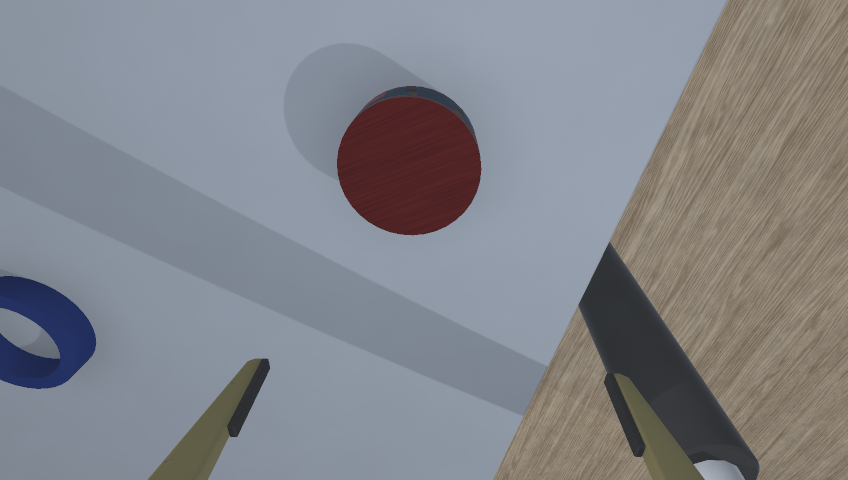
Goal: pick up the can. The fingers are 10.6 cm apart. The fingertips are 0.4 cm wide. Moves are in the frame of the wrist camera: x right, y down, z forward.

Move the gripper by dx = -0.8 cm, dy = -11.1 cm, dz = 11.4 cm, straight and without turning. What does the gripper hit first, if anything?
Nothing
